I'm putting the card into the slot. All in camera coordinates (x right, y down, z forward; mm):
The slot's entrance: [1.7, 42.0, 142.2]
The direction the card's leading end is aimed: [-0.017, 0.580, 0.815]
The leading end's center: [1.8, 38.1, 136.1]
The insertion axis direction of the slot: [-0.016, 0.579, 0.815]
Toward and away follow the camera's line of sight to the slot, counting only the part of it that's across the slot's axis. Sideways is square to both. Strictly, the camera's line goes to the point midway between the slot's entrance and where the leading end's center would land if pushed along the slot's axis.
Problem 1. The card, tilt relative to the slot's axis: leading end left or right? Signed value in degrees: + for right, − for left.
0
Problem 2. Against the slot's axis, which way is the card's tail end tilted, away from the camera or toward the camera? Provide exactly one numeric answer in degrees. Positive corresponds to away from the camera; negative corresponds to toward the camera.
0
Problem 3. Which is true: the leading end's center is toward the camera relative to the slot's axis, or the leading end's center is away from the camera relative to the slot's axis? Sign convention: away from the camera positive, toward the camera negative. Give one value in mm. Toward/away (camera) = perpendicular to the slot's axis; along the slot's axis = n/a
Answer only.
-0.4
